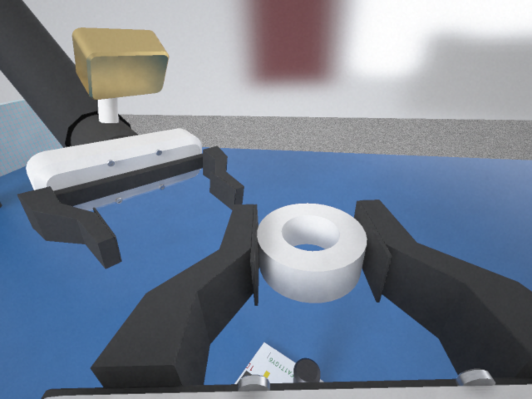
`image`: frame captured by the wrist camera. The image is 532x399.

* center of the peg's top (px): (307, 370)
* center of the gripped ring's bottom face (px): (308, 261)
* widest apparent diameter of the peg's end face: 23 px
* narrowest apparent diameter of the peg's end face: 20 px
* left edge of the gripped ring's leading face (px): (260, 256)
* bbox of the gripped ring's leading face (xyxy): [259, 231, 360, 303]
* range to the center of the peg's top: 17.1 cm
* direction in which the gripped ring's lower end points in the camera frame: [0.04, 0.86, 0.51]
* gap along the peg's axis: 80.3 mm
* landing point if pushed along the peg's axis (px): (302, 374)
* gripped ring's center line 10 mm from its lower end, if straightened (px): (309, 240)
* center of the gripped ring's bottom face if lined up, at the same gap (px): (315, 257)

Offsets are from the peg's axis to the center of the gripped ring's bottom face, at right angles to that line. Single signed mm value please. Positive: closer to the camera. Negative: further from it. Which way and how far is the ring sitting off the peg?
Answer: 2.4
